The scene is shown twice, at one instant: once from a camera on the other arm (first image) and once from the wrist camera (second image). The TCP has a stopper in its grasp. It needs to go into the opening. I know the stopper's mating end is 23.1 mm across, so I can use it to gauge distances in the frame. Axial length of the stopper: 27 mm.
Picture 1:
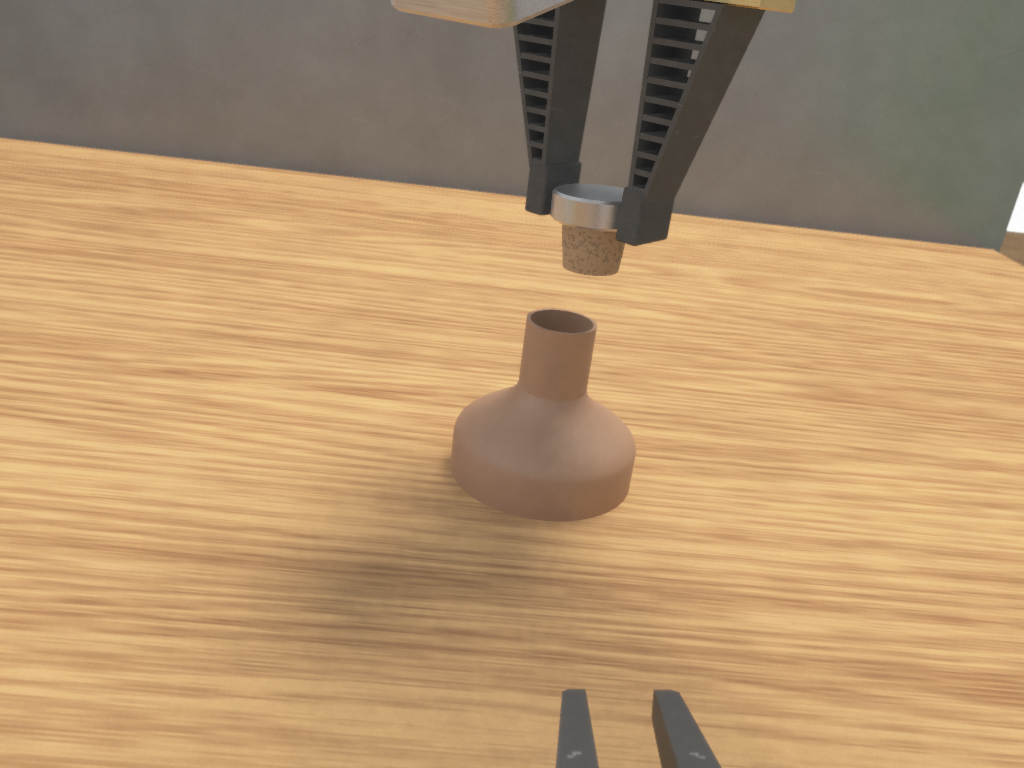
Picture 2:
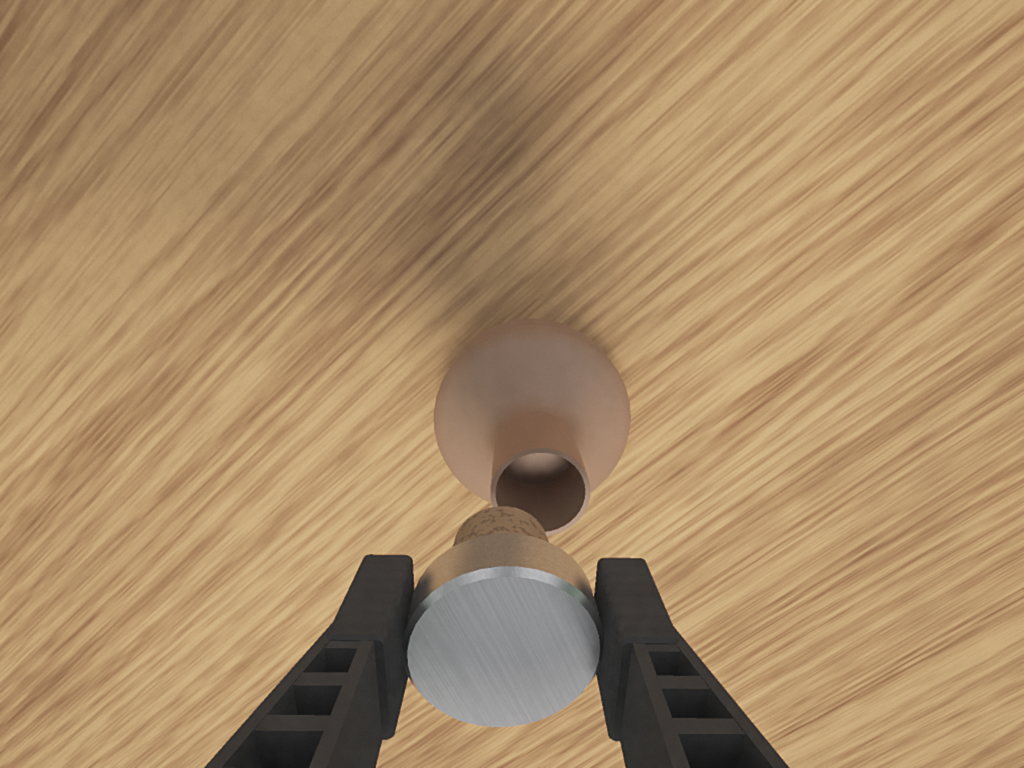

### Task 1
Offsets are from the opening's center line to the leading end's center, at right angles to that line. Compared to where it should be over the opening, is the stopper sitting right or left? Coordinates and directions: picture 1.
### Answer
right
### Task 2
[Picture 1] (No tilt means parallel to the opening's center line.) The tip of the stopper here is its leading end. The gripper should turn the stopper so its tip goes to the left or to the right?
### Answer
So the tip goes to the left.
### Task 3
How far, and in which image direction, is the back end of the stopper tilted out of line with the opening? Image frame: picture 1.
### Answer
2° to the left
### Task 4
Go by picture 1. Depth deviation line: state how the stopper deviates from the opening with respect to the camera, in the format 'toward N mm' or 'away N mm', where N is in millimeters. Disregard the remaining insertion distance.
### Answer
toward 6.7 mm
